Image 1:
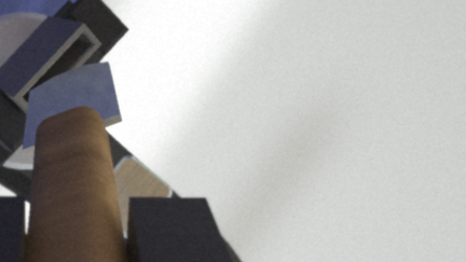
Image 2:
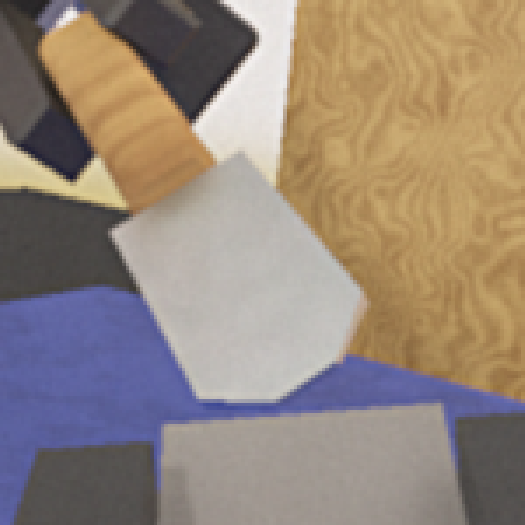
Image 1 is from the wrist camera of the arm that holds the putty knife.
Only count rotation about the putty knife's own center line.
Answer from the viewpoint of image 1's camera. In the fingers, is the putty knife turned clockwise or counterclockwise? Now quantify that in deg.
22° counterclockwise

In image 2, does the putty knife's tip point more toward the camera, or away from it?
toward

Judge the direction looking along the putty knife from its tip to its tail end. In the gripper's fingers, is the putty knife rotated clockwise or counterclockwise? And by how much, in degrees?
22° clockwise

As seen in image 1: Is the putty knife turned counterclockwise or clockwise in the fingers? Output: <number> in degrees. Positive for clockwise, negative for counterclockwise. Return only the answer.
-22

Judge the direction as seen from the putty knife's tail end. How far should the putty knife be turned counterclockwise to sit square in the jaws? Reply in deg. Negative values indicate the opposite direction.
-22
